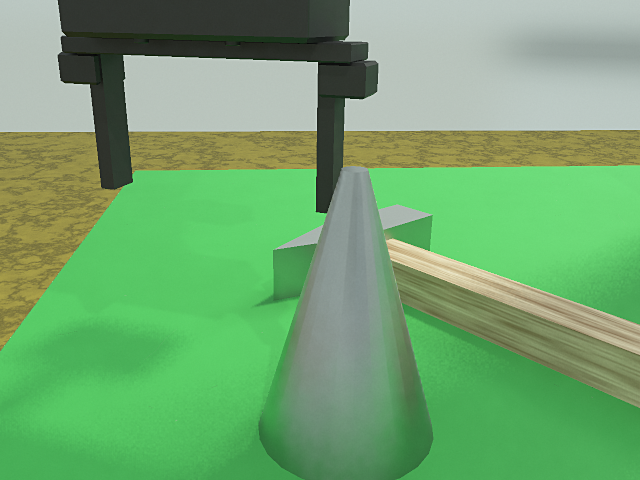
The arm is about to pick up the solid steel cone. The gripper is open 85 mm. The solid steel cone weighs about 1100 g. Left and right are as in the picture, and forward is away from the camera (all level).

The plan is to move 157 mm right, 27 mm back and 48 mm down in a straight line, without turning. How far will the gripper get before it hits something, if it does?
About 1 mm
